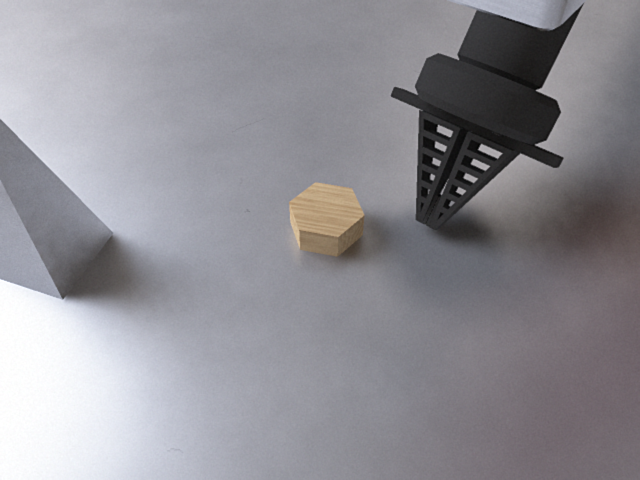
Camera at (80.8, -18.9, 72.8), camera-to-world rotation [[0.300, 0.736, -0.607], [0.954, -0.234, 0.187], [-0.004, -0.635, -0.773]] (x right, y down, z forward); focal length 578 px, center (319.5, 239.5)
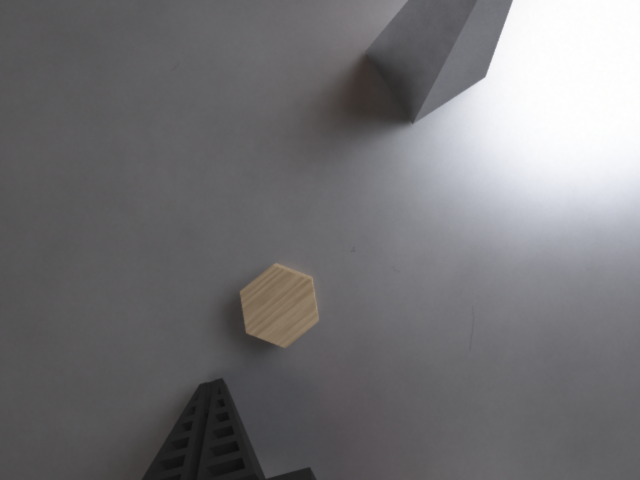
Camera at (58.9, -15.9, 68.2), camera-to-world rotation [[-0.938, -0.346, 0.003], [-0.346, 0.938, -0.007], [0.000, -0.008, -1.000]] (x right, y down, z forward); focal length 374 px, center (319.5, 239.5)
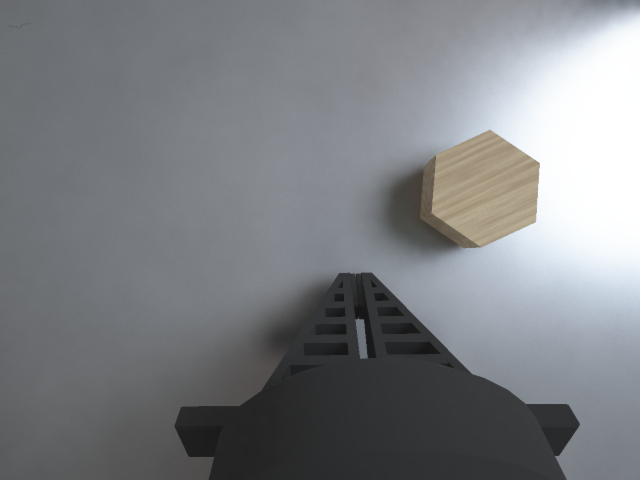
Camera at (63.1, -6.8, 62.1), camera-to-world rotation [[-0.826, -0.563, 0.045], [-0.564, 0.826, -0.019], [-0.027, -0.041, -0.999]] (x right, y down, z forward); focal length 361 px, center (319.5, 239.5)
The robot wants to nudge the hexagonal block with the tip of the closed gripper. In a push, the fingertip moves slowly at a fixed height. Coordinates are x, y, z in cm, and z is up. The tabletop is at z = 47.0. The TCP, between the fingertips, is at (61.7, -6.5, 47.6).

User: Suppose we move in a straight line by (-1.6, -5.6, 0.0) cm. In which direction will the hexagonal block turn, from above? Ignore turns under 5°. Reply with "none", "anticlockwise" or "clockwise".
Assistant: clockwise
